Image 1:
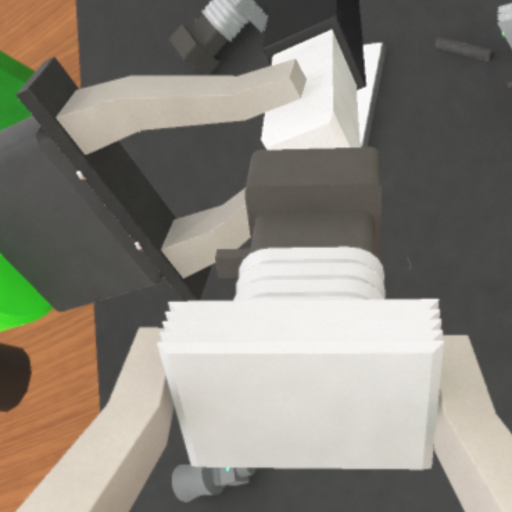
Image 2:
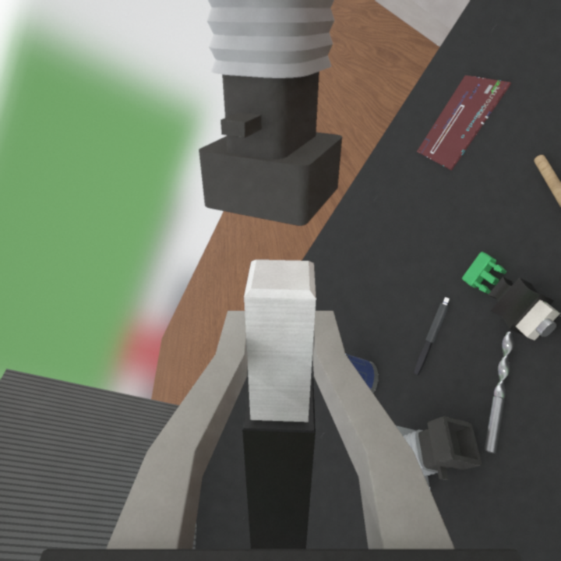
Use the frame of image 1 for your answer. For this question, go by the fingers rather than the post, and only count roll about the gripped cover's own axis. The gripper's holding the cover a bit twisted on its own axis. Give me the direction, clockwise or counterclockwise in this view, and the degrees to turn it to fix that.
Clockwise, 4.4°
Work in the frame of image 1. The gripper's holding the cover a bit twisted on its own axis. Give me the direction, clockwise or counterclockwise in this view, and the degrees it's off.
Counterclockwise, 4.4°
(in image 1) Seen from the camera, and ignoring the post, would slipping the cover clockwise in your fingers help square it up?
Yes
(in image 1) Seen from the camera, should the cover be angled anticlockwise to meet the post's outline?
Yes
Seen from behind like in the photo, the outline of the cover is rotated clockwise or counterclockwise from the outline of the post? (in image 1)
clockwise
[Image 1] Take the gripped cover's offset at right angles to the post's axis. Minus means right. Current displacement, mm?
-1.7 mm
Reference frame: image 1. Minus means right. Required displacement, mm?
1.7 mm
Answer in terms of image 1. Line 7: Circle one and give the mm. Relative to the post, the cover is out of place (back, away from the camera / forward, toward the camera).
Forward, toward the camera, 3.5 mm
